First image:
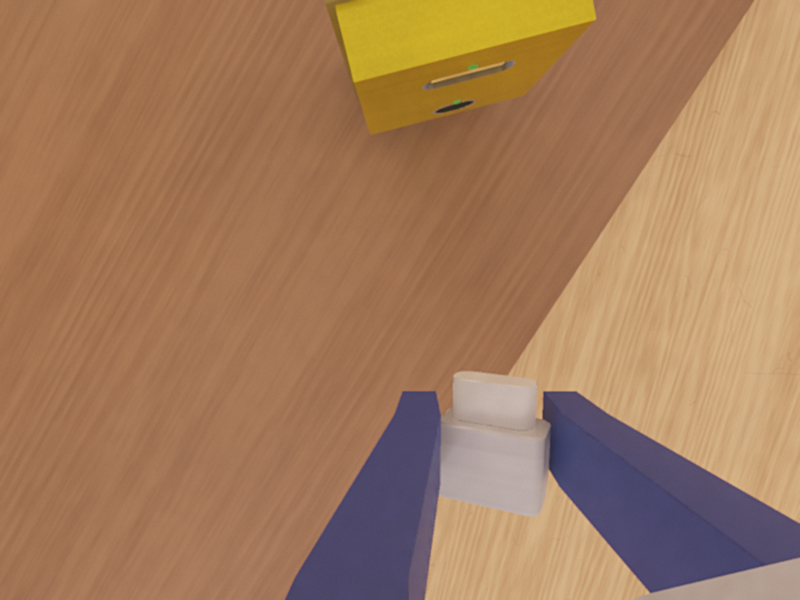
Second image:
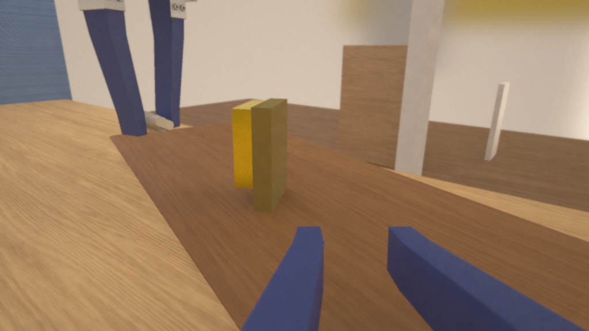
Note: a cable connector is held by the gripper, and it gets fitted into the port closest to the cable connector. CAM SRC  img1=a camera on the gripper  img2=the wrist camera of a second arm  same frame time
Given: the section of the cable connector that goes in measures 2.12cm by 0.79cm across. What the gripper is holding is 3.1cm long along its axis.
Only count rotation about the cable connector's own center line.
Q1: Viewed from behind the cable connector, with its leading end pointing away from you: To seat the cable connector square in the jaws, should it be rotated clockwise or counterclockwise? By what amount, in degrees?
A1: 24 degrees clockwise

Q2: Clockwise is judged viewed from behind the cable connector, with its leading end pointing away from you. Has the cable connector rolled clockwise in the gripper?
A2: No

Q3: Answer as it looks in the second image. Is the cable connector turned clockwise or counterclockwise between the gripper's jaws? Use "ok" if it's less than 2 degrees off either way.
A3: Clockwise

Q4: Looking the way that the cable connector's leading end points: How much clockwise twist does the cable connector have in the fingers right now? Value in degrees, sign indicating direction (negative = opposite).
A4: -24
